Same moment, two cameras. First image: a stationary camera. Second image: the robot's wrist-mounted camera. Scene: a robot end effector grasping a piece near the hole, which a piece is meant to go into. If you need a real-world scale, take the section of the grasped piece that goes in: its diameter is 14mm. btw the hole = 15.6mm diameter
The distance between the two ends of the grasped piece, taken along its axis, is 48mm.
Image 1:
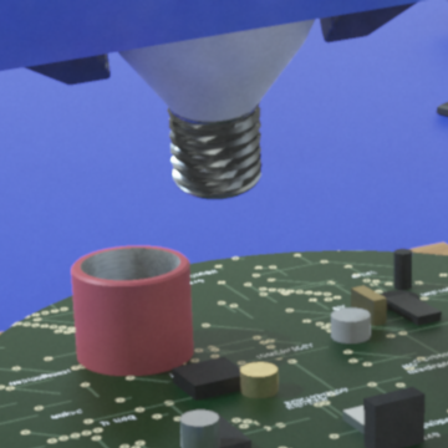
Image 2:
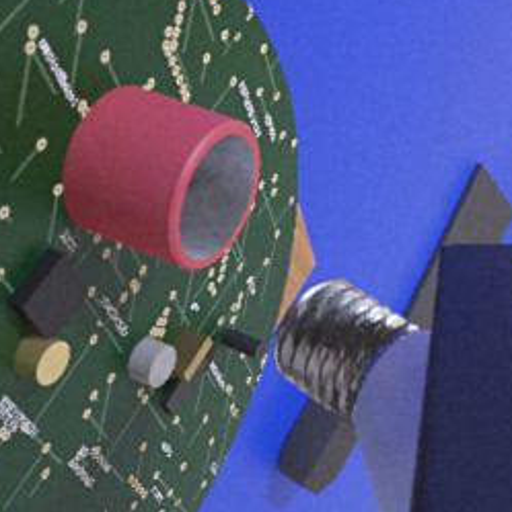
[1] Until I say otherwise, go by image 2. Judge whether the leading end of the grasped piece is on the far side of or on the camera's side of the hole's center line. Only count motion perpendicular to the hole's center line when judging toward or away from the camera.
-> far side
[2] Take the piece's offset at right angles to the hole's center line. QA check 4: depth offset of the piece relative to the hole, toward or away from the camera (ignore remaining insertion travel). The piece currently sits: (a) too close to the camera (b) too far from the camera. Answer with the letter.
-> b
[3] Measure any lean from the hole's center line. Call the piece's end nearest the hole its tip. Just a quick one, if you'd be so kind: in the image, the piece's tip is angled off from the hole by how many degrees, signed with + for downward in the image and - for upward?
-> -10°
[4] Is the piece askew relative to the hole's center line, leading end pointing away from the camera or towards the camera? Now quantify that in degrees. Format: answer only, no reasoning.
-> away, 14°
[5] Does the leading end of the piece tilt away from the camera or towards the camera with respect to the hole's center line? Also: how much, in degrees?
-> away, 14°
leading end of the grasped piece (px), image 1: (217, 176)
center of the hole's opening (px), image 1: (130, 263)
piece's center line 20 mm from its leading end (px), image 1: (211, 60)
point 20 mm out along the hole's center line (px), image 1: (123, 138)
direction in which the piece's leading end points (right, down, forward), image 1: [0.07, 0.80, 0.60]
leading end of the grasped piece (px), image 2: (312, 326)
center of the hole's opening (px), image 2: (219, 197)
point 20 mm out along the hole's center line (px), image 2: (370, 253)
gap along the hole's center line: 13.2 mm
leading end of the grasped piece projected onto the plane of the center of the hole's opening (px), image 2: (220, 289)
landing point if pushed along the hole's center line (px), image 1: (220, 258)
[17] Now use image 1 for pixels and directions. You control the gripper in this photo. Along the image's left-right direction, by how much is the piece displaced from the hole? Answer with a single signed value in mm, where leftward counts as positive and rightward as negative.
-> -14.0 mm
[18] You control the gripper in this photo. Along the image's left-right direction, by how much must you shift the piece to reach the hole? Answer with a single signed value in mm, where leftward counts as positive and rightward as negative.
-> +14.0 mm
